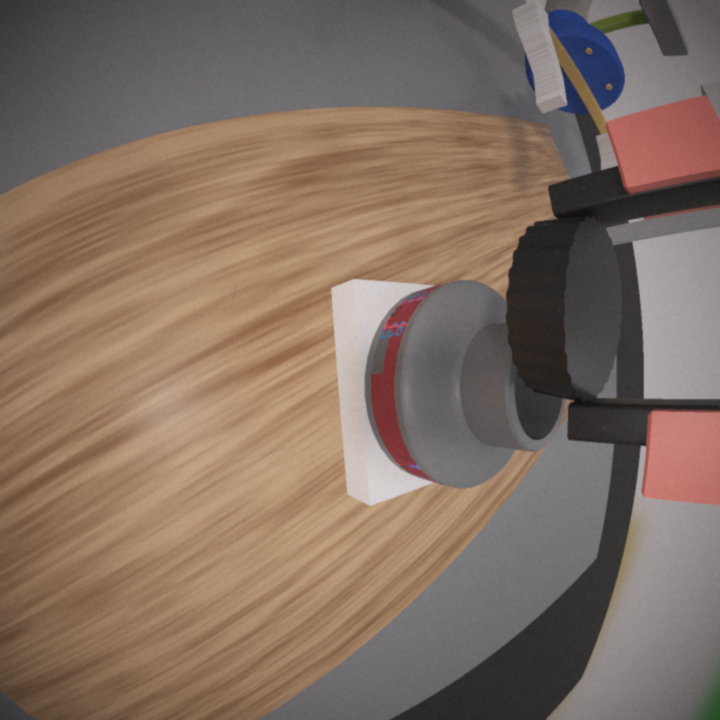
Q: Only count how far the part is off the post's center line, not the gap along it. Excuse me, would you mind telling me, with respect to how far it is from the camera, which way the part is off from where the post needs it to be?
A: Too near the camera
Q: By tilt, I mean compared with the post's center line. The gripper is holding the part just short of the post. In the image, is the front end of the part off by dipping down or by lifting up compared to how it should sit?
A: up
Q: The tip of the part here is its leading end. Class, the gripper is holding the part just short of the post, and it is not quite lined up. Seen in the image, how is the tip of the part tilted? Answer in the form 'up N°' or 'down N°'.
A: up 9°
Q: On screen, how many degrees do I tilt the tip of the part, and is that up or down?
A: 9°, down
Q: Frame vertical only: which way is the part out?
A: Toward the top
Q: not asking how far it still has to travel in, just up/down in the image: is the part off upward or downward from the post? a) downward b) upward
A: b
